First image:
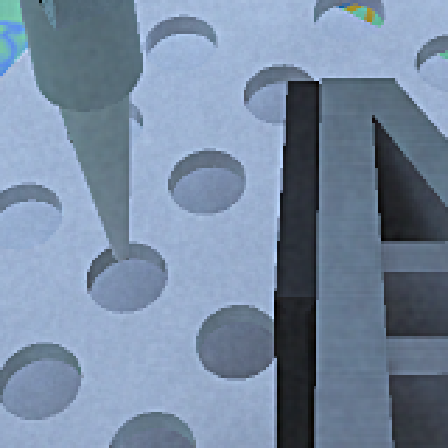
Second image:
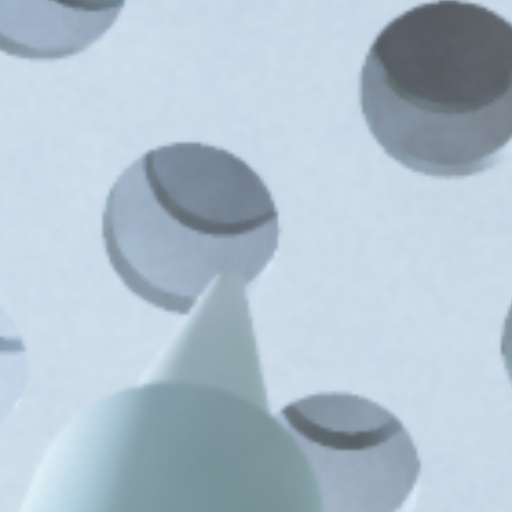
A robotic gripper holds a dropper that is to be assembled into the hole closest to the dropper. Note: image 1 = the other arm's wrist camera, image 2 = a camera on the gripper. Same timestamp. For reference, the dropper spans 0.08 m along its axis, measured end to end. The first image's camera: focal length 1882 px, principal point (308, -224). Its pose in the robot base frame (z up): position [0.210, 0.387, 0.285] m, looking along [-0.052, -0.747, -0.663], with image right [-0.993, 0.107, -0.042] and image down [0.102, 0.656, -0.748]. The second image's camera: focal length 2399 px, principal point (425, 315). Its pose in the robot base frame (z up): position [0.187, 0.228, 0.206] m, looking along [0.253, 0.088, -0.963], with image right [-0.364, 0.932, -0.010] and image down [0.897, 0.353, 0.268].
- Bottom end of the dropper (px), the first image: (121, 255)
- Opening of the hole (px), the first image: (126, 277)
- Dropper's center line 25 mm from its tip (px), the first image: (103, 151)
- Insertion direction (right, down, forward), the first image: [0.04, 0.75, 0.66]
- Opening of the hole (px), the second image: (190, 229)
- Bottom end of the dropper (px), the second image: (228, 286)
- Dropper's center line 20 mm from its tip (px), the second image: (208, 378)
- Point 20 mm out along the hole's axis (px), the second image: (155, 306)
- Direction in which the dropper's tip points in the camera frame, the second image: [-0.02, -0.27, 0.96]
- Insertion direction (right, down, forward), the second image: [0.01, -0.27, 0.96]
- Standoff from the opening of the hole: 11.0 mm
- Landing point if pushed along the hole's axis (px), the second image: (242, 245)
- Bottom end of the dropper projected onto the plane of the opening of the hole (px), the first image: (129, 298)
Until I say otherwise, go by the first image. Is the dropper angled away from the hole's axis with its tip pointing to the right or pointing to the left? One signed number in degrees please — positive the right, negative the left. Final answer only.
0
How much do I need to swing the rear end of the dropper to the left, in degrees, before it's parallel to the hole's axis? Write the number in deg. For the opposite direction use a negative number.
0
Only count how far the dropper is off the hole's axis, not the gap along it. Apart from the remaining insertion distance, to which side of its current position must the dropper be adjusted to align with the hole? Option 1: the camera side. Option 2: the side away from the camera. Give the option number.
2
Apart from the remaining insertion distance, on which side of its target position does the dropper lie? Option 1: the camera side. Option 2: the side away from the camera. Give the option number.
1
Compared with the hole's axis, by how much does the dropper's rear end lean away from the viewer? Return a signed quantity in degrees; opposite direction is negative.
-2
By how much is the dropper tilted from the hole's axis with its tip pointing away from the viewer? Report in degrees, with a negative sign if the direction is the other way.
2
